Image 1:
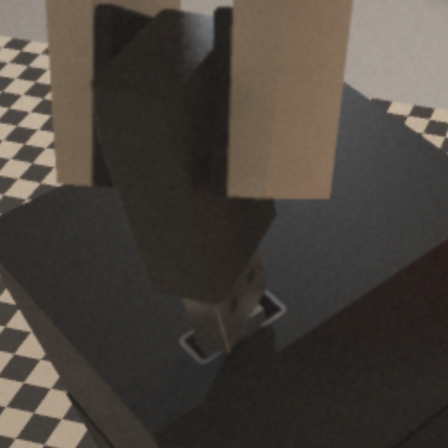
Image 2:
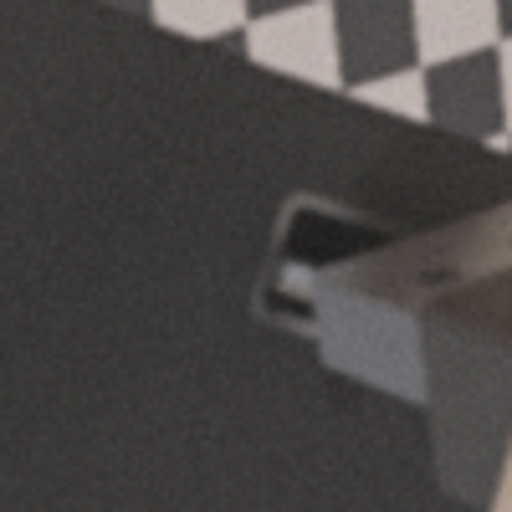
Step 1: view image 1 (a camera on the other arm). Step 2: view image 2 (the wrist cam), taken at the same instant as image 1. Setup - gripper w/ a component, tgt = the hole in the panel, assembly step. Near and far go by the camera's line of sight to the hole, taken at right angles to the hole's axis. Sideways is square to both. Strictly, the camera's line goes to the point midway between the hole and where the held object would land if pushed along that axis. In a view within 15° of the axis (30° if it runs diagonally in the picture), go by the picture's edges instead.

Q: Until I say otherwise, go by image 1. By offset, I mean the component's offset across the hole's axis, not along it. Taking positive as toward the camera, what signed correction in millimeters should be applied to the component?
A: -1 mm
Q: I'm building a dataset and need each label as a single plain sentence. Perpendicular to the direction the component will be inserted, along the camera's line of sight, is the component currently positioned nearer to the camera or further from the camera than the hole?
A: It is positioned nearer to the camera.
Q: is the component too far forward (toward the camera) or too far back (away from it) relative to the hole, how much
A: too far forward, 1 mm
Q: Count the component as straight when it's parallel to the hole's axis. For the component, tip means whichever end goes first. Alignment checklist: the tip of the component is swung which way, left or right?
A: left
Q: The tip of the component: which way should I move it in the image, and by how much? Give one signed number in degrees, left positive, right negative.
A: -3°
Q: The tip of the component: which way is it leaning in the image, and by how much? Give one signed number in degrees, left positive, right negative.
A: 3°
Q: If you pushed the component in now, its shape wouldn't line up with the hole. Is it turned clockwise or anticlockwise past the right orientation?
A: It's turned anticlockwise past it.
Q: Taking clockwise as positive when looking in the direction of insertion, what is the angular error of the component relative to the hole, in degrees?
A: -32°
